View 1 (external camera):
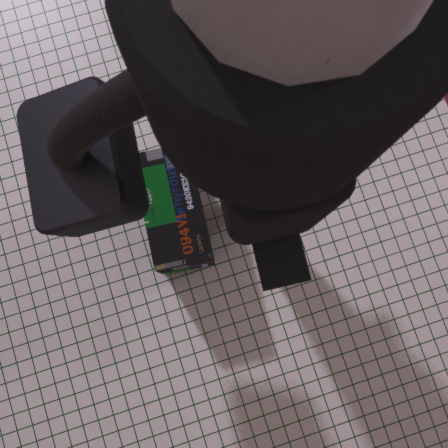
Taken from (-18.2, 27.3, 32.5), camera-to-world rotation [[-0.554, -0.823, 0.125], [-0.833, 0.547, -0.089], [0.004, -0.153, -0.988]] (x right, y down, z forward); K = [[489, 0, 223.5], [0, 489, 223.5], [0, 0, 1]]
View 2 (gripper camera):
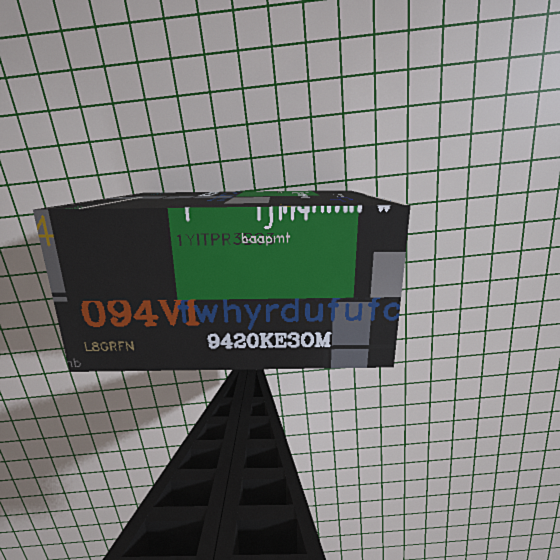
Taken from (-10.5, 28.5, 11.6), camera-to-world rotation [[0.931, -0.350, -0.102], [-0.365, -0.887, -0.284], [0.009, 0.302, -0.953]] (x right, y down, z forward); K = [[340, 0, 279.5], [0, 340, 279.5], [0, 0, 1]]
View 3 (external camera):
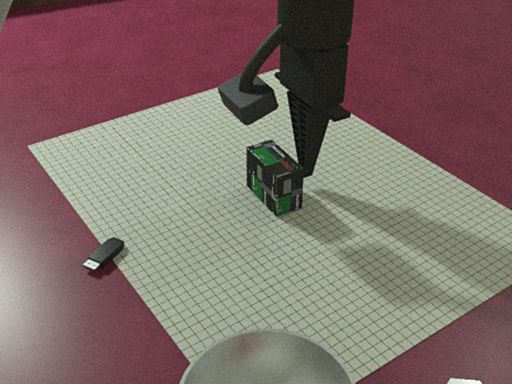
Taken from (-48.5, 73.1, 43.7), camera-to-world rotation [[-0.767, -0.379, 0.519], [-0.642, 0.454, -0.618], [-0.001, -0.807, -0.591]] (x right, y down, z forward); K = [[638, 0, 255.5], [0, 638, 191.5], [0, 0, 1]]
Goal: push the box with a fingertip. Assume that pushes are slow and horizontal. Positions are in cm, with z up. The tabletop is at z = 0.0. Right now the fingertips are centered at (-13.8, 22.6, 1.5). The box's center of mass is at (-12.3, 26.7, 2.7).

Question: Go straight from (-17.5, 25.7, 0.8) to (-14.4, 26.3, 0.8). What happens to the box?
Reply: It slides, and turns clockwise by about 20° (seen from above).
